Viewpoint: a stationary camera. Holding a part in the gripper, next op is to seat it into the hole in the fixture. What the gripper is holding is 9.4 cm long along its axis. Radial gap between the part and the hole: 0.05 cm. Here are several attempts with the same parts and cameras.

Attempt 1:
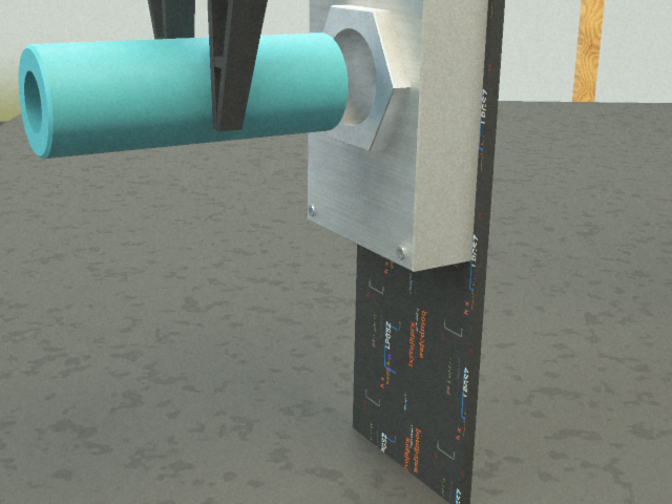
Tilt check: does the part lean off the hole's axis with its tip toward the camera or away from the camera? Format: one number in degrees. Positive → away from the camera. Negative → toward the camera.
0

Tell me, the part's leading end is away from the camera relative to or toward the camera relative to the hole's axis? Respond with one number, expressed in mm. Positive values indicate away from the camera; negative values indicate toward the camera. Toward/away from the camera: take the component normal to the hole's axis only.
-6.5

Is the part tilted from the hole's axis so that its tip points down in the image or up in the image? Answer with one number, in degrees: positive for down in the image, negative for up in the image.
0

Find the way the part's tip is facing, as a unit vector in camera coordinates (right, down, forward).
[0.85, -0.15, 0.50]

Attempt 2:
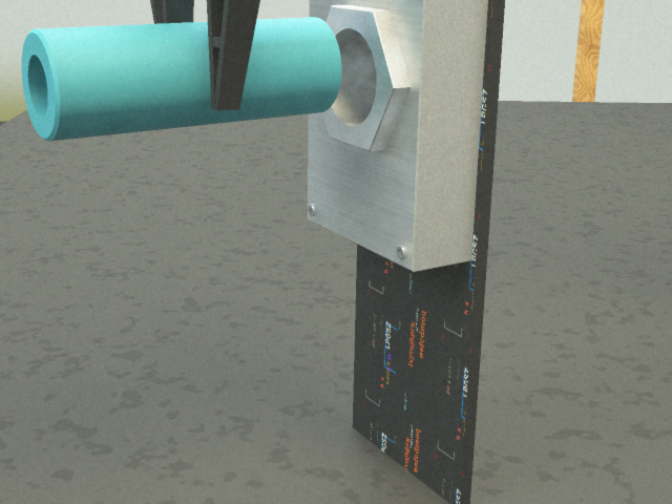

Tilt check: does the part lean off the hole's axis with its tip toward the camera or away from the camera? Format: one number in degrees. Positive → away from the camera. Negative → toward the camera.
2

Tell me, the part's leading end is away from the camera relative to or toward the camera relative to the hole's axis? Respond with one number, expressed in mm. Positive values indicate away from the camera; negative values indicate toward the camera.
3.4

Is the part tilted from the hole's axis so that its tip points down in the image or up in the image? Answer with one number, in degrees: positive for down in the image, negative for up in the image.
-1

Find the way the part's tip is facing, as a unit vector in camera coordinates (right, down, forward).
[0.83, -0.17, 0.53]

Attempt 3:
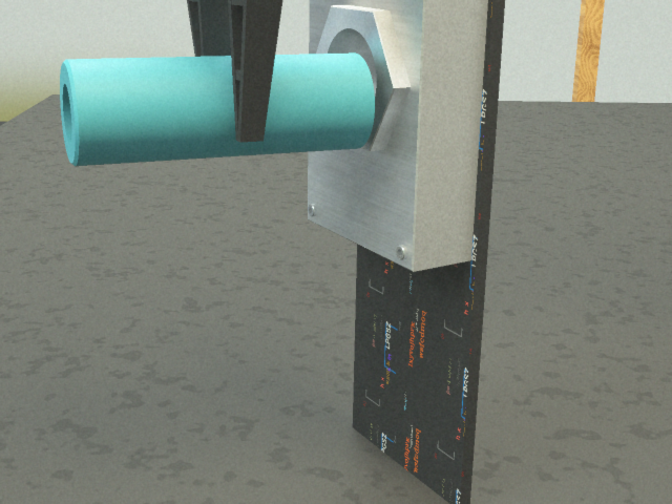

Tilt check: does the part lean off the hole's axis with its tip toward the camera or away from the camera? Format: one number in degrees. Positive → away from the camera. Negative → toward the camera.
-9

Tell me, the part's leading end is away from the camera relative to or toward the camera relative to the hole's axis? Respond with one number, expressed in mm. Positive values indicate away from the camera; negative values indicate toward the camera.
-6.4

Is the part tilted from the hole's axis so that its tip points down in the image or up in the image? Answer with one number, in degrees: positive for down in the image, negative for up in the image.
2

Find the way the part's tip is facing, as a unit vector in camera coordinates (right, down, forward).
[0.92, -0.10, 0.37]

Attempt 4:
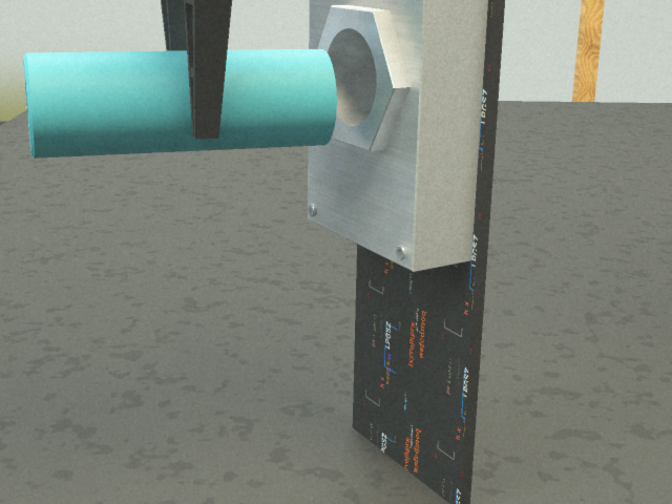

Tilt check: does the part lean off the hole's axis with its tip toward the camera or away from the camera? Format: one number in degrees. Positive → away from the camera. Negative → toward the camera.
-13

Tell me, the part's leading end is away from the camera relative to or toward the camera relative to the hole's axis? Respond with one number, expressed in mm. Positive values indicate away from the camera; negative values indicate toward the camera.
-1.7

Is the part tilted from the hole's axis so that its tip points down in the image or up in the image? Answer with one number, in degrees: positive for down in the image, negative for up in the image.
3

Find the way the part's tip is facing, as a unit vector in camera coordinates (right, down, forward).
[0.95, -0.08, 0.30]

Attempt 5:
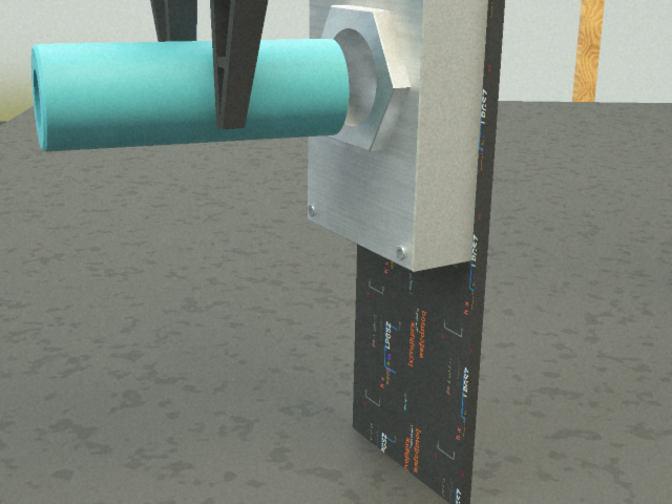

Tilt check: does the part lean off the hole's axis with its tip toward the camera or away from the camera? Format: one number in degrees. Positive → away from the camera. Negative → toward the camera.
-10

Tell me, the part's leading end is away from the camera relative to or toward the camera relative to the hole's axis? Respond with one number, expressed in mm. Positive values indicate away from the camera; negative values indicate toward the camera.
-4.0

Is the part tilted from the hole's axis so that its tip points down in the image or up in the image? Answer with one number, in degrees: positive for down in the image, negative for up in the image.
2

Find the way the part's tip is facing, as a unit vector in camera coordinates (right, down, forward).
[0.93, -0.10, 0.36]

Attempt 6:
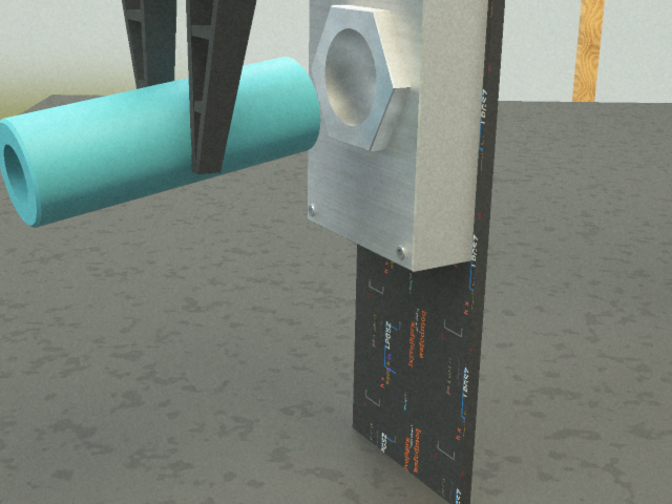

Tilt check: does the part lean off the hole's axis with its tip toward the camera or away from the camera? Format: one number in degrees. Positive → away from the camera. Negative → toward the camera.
3

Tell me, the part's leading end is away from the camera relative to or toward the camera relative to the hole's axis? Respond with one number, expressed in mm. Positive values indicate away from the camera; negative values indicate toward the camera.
1.4

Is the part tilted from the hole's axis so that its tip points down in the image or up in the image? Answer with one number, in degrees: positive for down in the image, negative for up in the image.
-8

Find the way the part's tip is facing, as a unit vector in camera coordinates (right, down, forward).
[0.81, -0.29, 0.51]

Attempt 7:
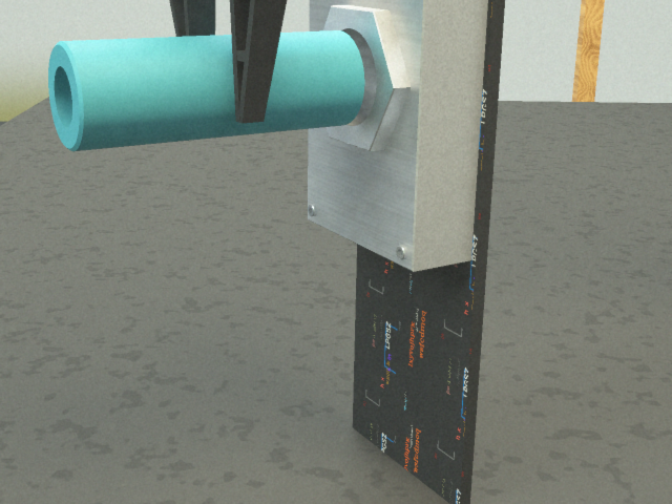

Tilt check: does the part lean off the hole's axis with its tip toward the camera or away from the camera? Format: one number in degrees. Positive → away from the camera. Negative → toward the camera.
0

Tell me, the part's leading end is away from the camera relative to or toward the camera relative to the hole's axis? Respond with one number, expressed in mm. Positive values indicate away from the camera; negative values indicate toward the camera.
0.0

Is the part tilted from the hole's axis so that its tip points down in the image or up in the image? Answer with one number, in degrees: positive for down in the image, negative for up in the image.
0

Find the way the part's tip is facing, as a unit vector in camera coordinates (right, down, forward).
[0.85, -0.15, 0.50]

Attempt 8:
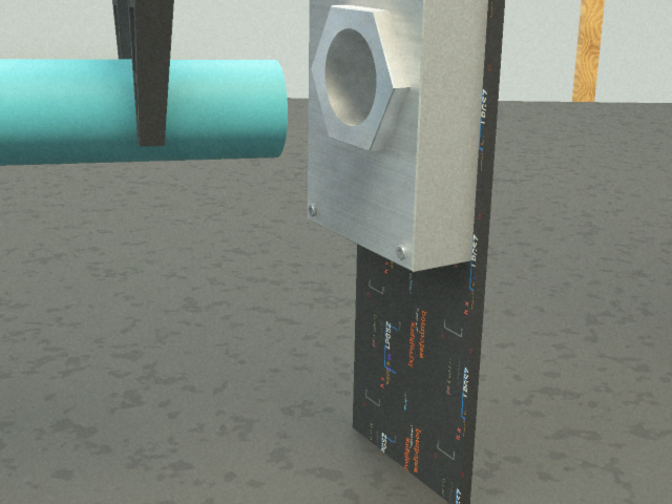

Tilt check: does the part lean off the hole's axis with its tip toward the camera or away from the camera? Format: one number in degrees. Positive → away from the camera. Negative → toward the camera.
-13

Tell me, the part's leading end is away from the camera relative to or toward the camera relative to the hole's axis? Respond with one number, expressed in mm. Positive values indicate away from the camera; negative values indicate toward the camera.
0.8

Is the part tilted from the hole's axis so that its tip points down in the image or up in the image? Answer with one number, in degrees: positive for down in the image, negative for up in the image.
4

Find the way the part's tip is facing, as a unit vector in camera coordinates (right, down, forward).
[0.95, -0.06, 0.30]
